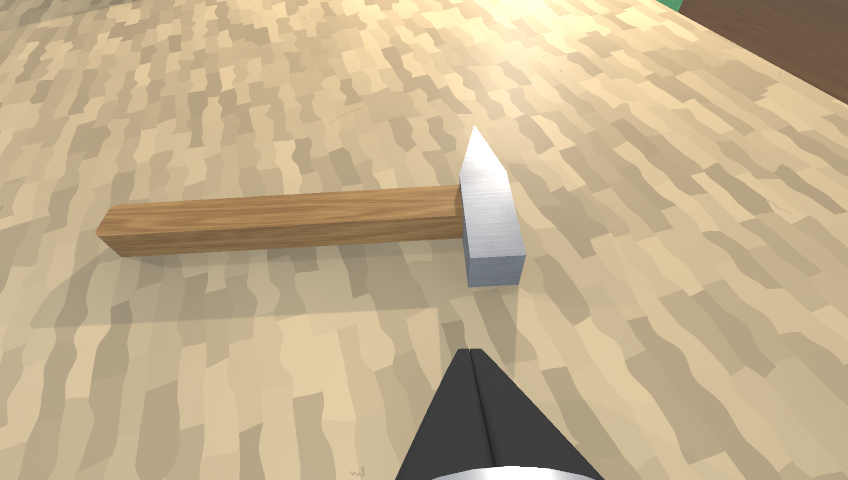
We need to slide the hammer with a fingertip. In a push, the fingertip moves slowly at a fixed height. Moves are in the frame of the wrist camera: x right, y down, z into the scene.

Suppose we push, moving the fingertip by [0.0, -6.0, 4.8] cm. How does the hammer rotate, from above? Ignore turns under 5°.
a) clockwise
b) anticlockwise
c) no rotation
c
